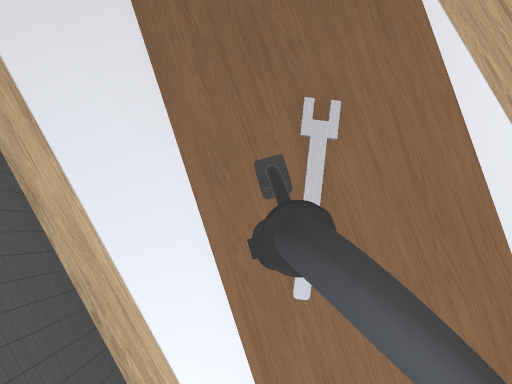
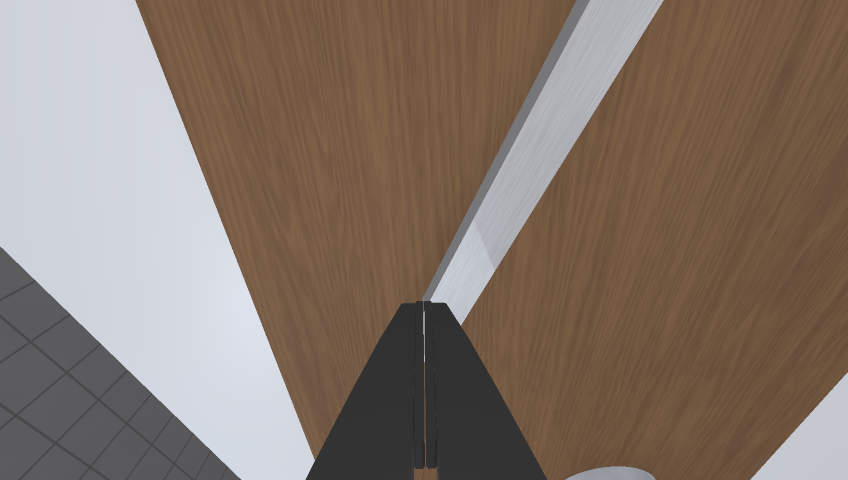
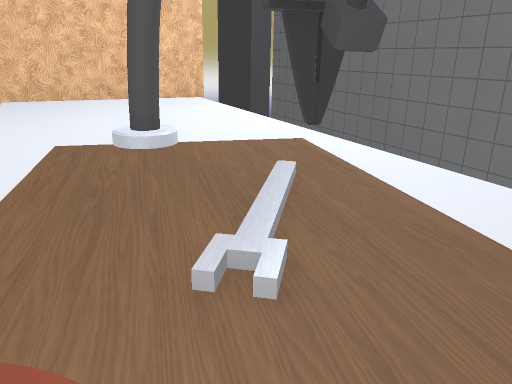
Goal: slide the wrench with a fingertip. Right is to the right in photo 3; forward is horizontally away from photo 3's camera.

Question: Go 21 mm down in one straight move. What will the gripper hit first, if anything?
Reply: Nothing
